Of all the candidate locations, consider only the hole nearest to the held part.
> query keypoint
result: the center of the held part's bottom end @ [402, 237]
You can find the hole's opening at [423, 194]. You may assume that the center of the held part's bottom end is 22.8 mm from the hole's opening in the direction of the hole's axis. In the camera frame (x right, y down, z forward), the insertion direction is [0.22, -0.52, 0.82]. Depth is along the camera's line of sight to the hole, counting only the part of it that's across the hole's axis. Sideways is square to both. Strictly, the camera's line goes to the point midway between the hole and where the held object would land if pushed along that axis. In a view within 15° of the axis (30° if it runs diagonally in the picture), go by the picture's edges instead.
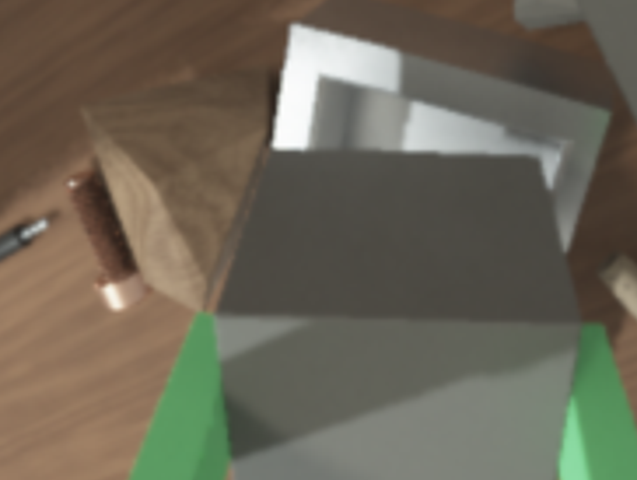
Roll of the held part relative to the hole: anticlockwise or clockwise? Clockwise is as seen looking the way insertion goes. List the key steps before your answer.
Across its leading end, its midline runs from [277, 234] to [528, 241]
Matched to the hole, that would run from [277, 215] to [525, 260]
So it's rolled about 10° anticlockwise
Answer: Anticlockwise

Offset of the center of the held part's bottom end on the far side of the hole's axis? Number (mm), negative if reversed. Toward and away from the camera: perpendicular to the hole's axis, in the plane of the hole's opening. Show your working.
Leading end at [402, 237], hole at [423, 194]
Gap along the axis ≈ 22.8 mm
Pushed straight in, it lands at [424, 196]
Its miss has a component of 1.6 px further from the camera
Scale that way ≈ 3.49 px/mm
Offset = 1.6 / 3.49 = 0.5 mm
Answer: 0.5

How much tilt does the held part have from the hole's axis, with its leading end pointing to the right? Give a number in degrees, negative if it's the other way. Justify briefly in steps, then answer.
Leading end at [402, 237]
50 mm back along its center line: [397, 367]
If it were straight, that would be at [340, 359]
The difference has a component of 54.2 px to the right
At about 5.3 px/mm, that's 54.2 / 5.3 = 10.2 mm
Its back end leans asin(10.2 / 50) = 12° that way, so its leading end points to the left
Answer: -12
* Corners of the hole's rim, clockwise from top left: [323, 80], [563, 147], [516, 301], [298, 236]
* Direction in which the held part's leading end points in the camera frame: [0.00, -0.55, 0.84]
